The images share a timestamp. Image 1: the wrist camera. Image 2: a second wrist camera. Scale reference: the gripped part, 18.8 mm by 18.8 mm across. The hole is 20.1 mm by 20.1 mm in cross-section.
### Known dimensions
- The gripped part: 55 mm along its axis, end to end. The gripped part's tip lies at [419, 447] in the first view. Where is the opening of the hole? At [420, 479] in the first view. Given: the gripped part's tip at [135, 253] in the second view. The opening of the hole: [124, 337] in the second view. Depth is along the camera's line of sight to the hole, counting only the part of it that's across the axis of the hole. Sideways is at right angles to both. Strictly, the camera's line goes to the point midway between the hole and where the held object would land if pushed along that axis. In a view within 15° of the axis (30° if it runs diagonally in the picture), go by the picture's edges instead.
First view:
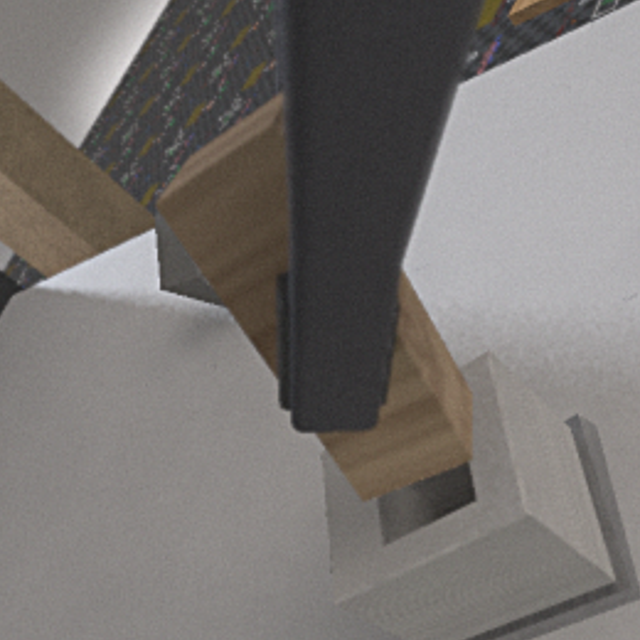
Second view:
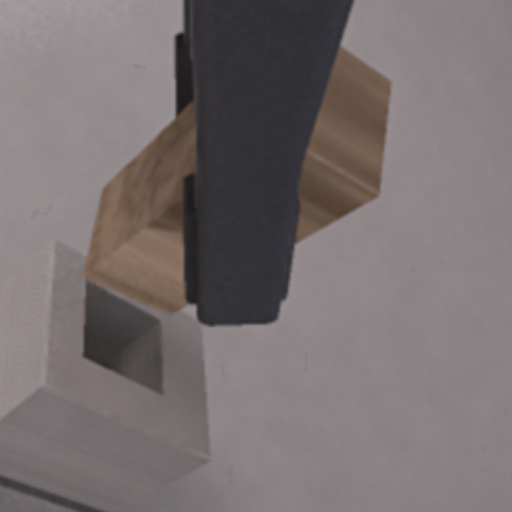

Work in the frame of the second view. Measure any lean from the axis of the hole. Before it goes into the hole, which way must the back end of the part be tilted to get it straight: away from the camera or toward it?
The back end must be tilted 20.9° away from the camera.

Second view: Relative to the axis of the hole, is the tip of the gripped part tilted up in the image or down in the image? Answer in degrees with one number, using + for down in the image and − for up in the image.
-3.5

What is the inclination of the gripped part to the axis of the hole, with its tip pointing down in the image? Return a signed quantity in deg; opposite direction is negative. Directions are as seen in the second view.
-3.5

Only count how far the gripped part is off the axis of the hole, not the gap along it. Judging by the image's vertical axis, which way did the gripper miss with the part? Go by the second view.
Up

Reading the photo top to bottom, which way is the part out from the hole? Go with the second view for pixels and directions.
Toward the top
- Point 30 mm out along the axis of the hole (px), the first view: [313, 402]
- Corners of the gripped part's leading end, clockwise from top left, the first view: [373, 436], [473, 394], [473, 461], [363, 503]
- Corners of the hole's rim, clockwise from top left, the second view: [85, 278], [161, 320], [163, 396], [82, 357]
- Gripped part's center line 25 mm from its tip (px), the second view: [209, 197]
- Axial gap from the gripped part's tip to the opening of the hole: 15 mm
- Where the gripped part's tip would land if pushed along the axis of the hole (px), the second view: [89, 294]
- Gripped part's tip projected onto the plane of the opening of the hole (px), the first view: [468, 485]
